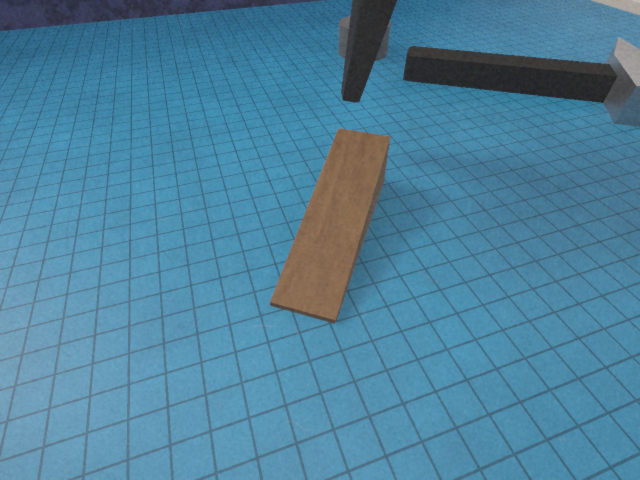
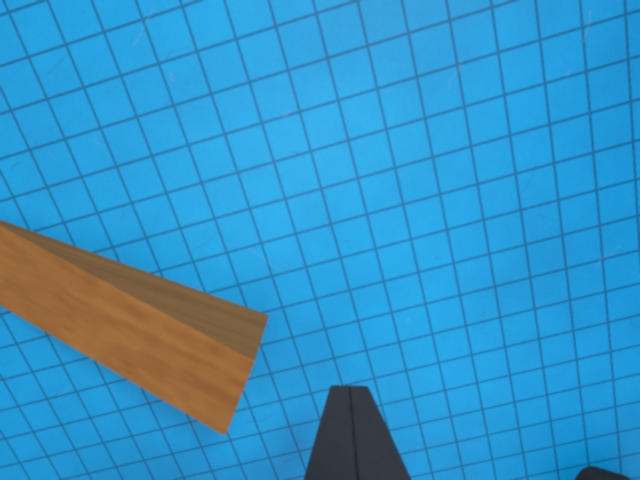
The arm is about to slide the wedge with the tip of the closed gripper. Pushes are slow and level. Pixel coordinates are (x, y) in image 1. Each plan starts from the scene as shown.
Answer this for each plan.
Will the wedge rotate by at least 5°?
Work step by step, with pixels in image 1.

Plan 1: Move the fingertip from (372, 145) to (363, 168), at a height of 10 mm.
Center of mass: (344, 201)
Looking along the push, its line passes 2 mm left of the center of mass.
That leaves almost no lever to turn it.
Answer: No.

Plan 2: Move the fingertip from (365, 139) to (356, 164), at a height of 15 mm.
Center of mass: (344, 201)
The line of the push goes through the center of mass.
That leaves almost no lever to turn it.
Answer: No.

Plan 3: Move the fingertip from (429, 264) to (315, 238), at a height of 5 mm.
Center of mass: (344, 201)
Looking along the push, its line passes 27 mm left of the center of mass.
Pushing on the left turns it clockwise.
Answer: Yes.

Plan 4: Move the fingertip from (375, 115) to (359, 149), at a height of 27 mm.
Center of mass: (344, 201)
The line of the push goes through the center of mass.
That leaves almost no lever to turn it.
Answer: No.

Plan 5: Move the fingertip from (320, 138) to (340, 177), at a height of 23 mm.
Center of mass: (344, 201)
Looking along the push, its line passes 1 mm right of the center of mass.
The fingertip meets that side 57° from head-on, so it slides along it, and the force ends up left of the center of mass.
That turns it clockwise.
Answer: Yes.

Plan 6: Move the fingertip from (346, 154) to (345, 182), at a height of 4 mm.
Center of mass: (344, 201)
Looking along the push, its line passes 1 mm left of the center of mass.
That leaves almost no lever to turn it.
Answer: No.

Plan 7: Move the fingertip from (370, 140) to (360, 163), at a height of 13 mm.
Center of mass: (344, 201)
The line of the push goes through the center of mass.
That leaves almost no lever to turn it.
Answer: No.

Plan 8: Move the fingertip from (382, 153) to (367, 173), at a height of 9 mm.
Center of mass: (344, 201)
The line of the push goes through the center of mass.
That leaves almost no lever to turn it.
Answer: No.
